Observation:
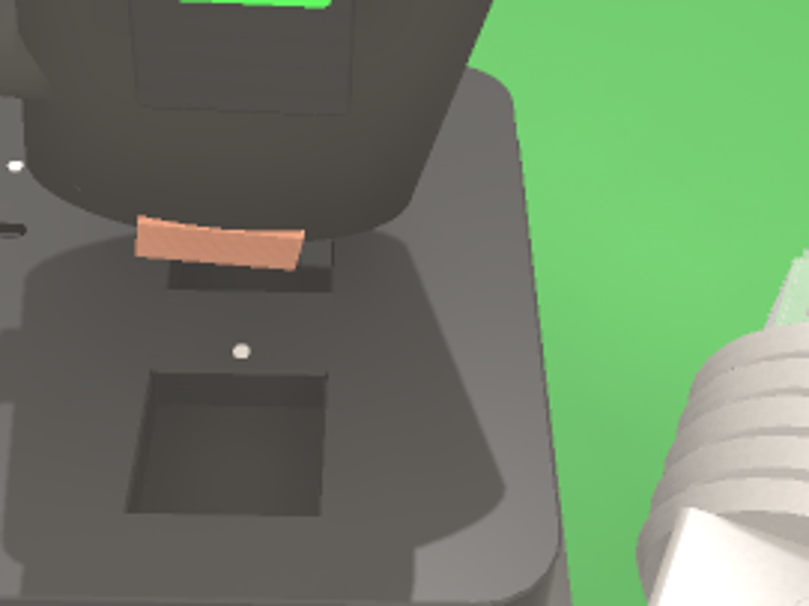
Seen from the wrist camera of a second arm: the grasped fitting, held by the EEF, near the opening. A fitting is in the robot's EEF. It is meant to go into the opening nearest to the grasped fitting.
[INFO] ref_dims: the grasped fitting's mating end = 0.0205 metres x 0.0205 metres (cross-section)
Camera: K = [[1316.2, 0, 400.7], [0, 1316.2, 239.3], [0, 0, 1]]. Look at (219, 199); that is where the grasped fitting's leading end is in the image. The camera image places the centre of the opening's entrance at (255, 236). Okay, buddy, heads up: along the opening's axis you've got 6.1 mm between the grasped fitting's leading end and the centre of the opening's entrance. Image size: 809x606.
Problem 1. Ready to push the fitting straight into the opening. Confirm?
No. Tilt the fitting's upper end 8 degrees to the left and 19 degrees further from the camera, pivoting on its tip. Twist it 3 degrees clockwise, as seen from its upper end. Shift the fitting 4.5 mm to the right and 1.0 mm nearer to the camera. Then push it straight in.
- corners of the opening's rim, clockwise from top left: (187, 185), (334, 189), (329, 291), (168, 287)
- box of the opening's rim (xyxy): [168, 185, 334, 291]
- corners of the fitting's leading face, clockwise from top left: (151, 131), (293, 146), (289, 269), (139, 256)
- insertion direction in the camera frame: [-0.03, 0.75, 0.67]
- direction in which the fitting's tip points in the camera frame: [-0.21, 0.49, 0.85]
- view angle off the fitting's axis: 31 degrees
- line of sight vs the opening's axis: 48 degrees
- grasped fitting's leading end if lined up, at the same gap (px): (253, 202)
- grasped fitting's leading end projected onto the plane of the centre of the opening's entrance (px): (222, 233)
